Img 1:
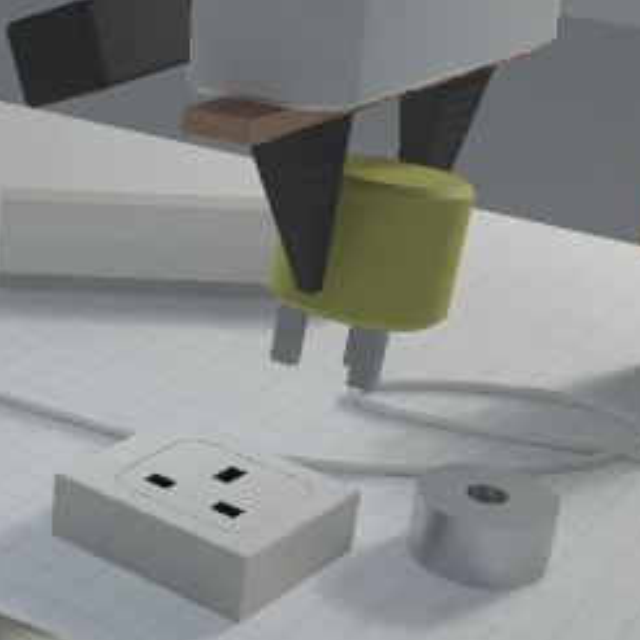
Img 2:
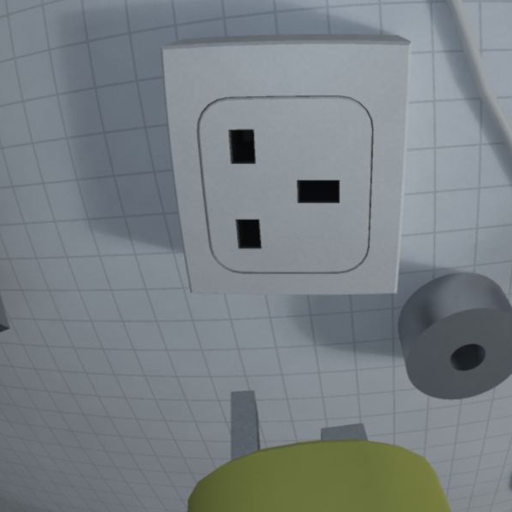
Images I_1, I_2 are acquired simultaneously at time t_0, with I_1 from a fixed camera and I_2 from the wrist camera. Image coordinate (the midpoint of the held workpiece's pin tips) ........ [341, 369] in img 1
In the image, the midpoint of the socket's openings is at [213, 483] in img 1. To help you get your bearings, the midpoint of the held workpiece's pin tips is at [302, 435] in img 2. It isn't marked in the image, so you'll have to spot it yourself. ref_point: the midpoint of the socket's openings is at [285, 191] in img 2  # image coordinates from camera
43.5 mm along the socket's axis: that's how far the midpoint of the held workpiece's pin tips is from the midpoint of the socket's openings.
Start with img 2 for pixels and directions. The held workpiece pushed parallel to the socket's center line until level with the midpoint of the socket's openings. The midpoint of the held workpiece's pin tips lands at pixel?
[306, 302]
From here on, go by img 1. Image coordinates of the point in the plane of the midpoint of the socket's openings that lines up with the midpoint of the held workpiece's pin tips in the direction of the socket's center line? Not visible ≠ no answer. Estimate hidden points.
[320, 519]
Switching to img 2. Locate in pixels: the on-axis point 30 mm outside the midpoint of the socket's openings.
[274, 259]
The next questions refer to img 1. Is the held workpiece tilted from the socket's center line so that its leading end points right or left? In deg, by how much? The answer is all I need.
Left, 4°
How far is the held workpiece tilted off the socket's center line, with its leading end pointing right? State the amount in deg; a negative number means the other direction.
-4
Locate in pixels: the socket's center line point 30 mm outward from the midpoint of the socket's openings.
[224, 384]
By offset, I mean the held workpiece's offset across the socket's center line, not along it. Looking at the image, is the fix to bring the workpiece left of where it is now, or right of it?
The fix is to bring it left.
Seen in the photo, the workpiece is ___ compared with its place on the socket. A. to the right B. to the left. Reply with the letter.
A
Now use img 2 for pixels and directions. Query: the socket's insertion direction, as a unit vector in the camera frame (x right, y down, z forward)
[-0.04, -0.38, 0.93]
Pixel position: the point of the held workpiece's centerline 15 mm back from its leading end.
[312, 500]
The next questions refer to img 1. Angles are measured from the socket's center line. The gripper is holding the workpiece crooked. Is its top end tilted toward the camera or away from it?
away
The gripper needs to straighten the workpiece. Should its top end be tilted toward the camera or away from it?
toward
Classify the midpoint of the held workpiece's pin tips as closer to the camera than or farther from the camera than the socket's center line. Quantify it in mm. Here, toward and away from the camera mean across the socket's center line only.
Closer, 12.3 mm
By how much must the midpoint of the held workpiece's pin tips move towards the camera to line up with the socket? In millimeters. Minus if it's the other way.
-12.3
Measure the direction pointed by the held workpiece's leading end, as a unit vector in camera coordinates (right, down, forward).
[-0.11, 0.94, 0.32]
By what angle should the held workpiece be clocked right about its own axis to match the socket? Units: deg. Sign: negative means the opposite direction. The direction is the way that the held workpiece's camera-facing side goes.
0
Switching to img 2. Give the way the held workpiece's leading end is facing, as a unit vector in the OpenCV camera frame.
[-0.18, -0.37, 0.91]
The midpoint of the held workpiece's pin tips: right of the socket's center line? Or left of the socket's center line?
Right
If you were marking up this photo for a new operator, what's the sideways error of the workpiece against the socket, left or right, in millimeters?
Right, 7.6 mm
